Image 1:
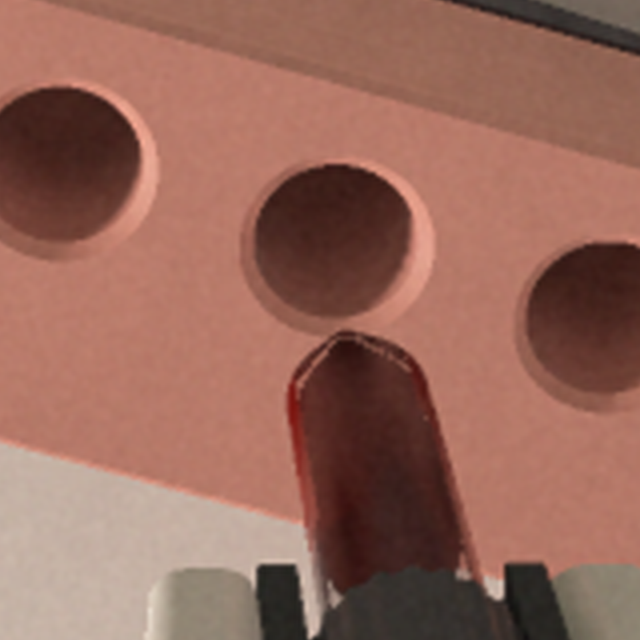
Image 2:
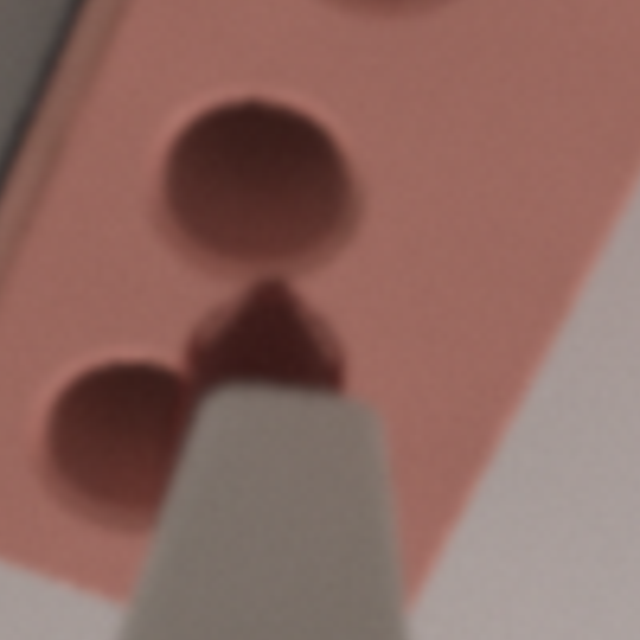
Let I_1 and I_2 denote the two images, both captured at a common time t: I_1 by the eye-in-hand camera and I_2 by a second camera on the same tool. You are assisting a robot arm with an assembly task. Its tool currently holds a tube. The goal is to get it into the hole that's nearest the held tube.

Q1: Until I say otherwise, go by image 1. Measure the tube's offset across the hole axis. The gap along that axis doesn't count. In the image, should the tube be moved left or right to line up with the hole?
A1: Right
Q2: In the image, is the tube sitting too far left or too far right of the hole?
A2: Left
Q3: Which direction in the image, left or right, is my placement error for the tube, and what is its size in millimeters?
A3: Left, 1 mm
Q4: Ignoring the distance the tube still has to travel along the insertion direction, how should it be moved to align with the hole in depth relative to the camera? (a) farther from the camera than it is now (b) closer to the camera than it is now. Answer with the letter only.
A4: b
